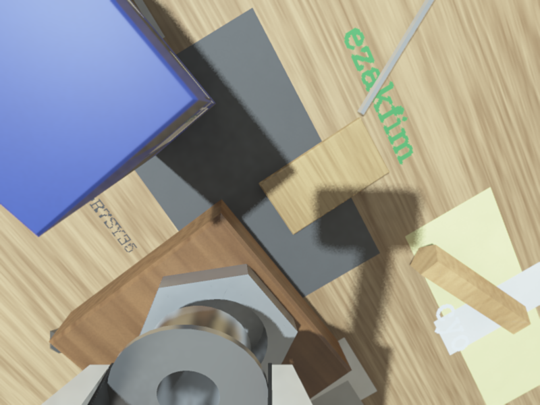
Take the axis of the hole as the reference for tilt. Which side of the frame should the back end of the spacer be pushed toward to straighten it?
Right
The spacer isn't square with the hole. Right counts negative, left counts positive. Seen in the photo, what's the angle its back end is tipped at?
7°
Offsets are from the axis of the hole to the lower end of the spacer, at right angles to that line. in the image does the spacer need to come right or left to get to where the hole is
right
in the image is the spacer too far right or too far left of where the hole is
too far left
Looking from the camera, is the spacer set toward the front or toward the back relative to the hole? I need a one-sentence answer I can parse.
It is set toward the front.
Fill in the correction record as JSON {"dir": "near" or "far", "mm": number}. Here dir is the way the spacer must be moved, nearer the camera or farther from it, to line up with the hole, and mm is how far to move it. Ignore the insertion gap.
{"dir": "far", "mm": 5.9}
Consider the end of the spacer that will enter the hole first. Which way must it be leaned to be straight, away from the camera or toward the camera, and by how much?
Away from the camera, 3°
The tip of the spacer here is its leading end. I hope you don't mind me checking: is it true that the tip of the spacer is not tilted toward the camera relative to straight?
No
